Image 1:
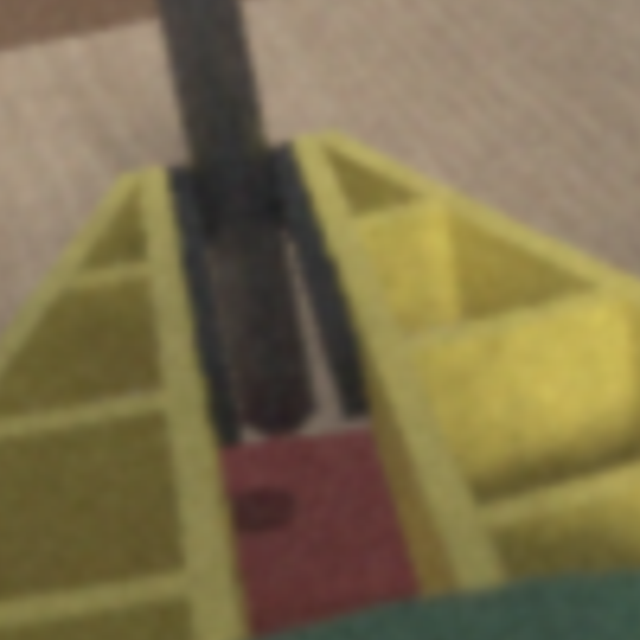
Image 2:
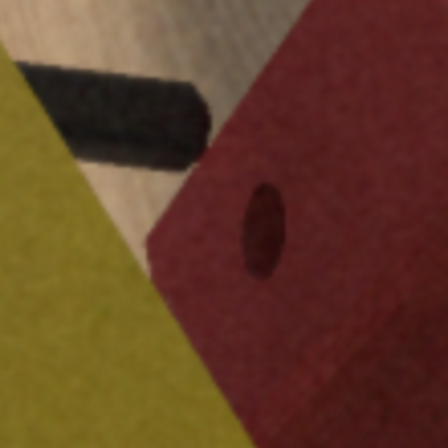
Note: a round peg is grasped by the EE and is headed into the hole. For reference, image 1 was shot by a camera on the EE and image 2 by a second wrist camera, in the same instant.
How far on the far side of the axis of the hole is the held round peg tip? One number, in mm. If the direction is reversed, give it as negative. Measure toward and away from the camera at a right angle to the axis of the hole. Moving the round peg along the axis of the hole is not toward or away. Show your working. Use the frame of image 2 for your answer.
Image 2: leading end at [199, 129], hole at [263, 231]
Image 1: leading end at [282, 423], hole at [257, 510]
Let g be the gap along the axis, d the offset away from image 2's camera, and s the offset downward in image 2
s ≈ -7.0 mm
In image 2 it looks 5.2 mm out along the axis: 0.91 g + 0.42 d + 0.01 s = 5.2
In image 1 it looks 3.5 mm across the axis (right is positive): -0.71 d - 0.7 s = 3.5
Solving: g = 4.9 mm, d = 2.0 mm
So: 2.0

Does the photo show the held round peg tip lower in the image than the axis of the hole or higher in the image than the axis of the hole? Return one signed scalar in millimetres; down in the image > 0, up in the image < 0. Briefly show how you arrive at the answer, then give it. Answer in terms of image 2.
Leading end at [199, 129], hole at [263, 231]
Gap along the axis ≈ 4.9 mm
Pushed straight in, it lands at [261, 138]
Its miss has a component of 92.0 px up in the image
Scale that way ≈ 13.12 px/mm
Offset = 92.0 / 13.12 = 7.0 mm
So: -7.0
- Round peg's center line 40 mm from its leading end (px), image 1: [205, 36]
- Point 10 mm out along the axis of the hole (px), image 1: [242, 421]
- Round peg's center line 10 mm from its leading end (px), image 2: [70, 113]
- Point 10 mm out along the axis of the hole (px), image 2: [133, 213]
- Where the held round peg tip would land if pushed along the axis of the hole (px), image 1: [288, 466]

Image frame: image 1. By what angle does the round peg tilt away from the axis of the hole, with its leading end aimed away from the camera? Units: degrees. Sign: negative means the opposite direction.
0

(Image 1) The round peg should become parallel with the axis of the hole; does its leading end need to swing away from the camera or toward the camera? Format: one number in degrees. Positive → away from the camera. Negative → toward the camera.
0

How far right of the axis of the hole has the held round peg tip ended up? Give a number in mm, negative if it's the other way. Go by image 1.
3.4

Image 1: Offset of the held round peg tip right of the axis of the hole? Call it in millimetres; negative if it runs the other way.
3.4
